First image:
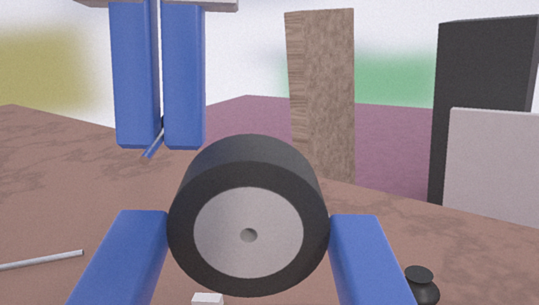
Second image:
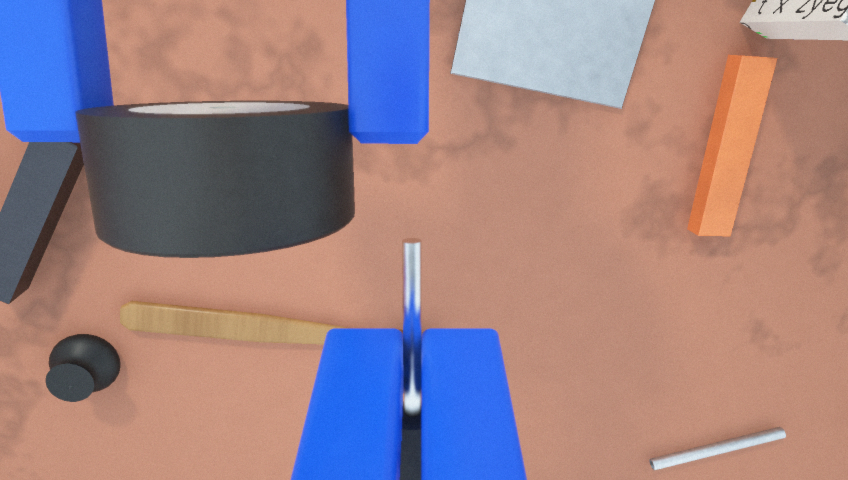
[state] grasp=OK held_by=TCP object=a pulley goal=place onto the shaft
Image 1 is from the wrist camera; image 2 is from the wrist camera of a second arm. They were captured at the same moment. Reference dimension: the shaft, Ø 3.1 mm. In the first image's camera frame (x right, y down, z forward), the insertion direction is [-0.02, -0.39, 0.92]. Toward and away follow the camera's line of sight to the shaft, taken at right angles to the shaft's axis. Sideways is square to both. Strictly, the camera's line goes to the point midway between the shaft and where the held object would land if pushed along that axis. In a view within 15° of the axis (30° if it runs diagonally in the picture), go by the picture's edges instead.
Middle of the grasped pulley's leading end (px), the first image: (250, 197)
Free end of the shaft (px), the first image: (144, 160)
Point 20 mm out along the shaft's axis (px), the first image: (119, 195)
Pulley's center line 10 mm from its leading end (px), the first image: (249, 215)
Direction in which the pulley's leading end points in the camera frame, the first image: [-0.02, -0.39, 0.92]
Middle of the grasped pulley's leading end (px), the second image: (234, 220)
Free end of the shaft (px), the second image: (411, 240)
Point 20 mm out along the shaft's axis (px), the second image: (410, 109)
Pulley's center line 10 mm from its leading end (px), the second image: (228, 163)
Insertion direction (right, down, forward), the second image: [0.00, 0.96, 0.29]
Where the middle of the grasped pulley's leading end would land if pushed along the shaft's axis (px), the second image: (234, 221)
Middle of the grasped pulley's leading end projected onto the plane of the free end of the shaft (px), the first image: (250, 196)

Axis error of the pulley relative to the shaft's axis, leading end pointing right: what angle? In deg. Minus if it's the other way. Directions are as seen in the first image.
0

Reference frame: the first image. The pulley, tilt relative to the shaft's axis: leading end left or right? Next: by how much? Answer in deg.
0°

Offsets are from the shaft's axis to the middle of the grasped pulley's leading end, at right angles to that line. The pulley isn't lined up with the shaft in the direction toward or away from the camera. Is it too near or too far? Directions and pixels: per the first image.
Too far

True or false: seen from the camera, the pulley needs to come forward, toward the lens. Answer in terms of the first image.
True
